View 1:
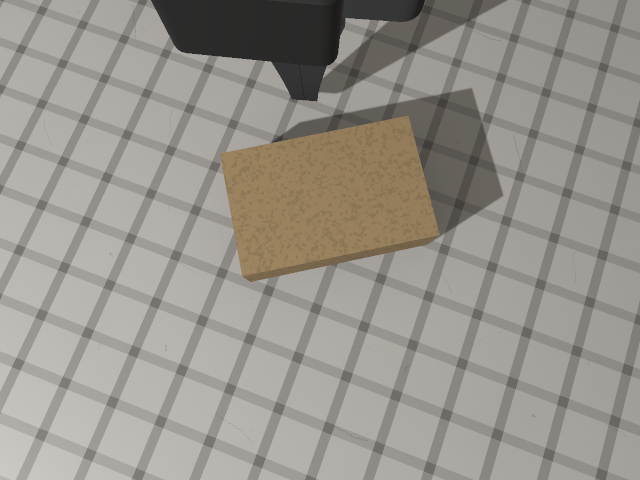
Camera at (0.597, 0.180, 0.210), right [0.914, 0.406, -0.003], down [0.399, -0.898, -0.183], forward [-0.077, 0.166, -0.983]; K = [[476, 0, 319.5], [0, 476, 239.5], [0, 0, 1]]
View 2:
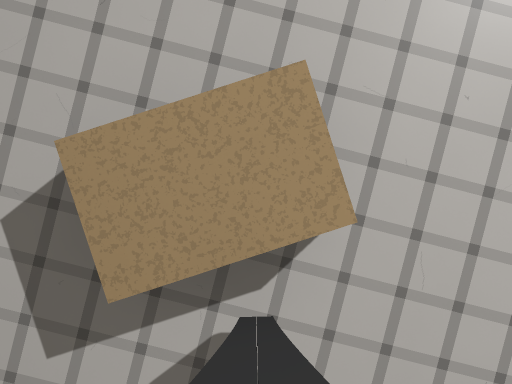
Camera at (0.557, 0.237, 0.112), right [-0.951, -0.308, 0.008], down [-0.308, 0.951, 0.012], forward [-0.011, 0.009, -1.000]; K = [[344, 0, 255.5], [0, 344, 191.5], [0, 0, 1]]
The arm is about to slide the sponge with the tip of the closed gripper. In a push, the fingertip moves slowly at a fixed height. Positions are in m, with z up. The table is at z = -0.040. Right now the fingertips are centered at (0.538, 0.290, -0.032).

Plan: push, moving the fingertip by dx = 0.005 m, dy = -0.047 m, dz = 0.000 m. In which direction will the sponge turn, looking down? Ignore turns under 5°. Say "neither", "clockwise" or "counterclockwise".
counterclockwise
